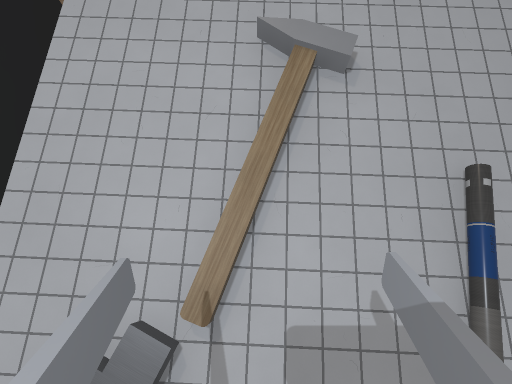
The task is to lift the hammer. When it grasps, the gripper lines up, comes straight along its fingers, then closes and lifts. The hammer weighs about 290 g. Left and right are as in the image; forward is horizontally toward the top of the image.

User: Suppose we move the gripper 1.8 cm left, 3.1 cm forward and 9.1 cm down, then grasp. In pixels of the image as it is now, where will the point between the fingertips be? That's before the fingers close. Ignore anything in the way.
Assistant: (232, 228)

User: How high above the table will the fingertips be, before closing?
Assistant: 1.2 cm

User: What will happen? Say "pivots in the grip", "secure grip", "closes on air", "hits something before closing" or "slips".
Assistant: pivots in the grip

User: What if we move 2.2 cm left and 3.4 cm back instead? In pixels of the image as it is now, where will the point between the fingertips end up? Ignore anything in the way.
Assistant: (193, 372)

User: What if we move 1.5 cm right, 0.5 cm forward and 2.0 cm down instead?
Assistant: (292, 260)

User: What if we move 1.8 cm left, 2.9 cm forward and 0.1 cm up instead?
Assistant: (213, 192)

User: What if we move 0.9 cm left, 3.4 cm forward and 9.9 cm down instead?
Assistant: (245, 226)

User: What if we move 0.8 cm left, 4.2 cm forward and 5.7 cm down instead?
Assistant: (244, 201)

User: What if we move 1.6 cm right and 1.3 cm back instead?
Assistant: (301, 306)

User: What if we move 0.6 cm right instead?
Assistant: (274, 269)
